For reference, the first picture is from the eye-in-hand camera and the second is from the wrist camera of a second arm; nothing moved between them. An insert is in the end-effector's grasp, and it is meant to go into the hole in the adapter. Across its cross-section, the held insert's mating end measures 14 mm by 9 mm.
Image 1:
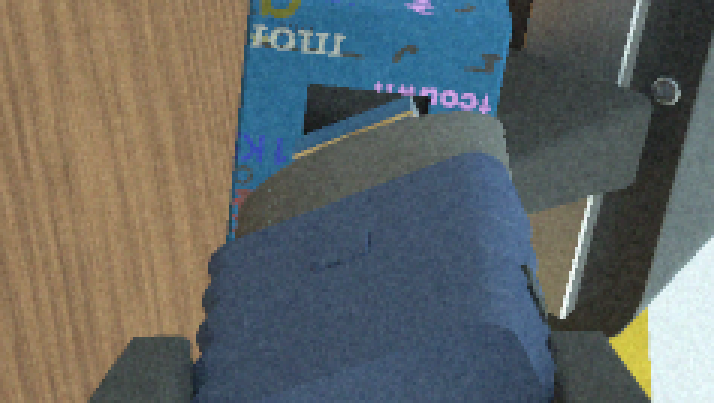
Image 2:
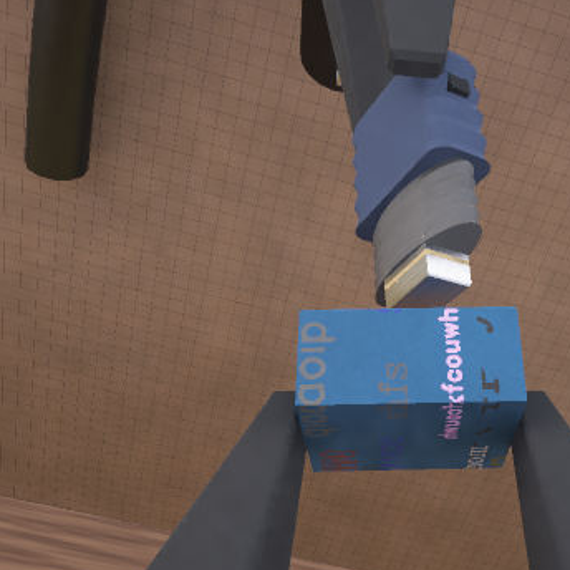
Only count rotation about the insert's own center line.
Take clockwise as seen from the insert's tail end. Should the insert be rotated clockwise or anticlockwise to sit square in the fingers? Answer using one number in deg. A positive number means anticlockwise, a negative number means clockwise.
-23
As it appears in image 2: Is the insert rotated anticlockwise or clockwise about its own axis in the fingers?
Clockwise
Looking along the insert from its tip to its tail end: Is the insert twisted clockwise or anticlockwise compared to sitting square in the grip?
Clockwise
